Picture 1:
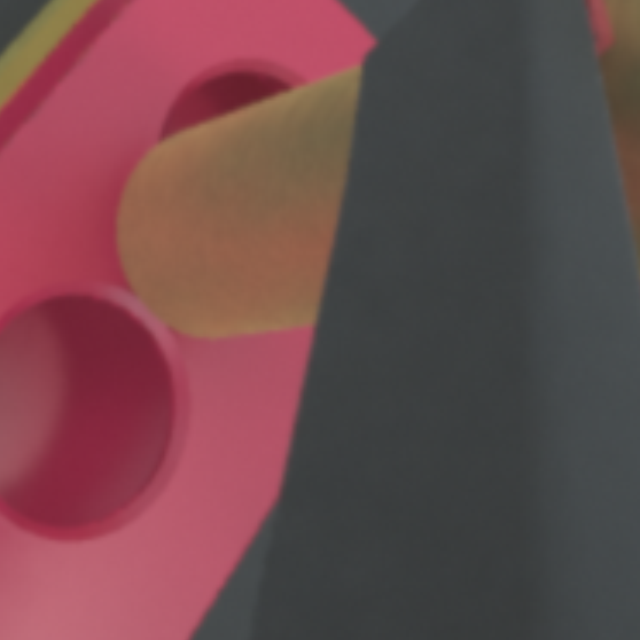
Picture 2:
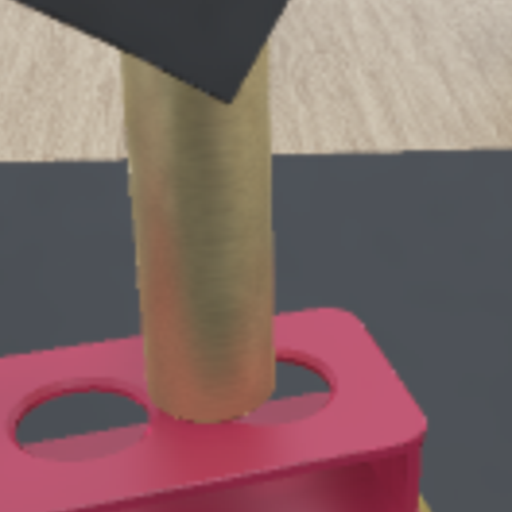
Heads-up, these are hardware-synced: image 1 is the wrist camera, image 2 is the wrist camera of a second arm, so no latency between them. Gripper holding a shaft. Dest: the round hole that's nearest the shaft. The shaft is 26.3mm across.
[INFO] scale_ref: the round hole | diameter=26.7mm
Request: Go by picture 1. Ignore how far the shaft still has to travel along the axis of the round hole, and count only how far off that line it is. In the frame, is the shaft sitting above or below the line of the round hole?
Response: Below
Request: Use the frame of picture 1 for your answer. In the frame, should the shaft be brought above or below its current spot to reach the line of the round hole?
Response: Above
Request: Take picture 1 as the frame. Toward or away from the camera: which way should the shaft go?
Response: Away from the camera
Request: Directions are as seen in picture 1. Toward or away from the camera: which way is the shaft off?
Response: Toward the camera
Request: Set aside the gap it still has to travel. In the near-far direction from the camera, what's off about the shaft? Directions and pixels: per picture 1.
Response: It's too near the camera.
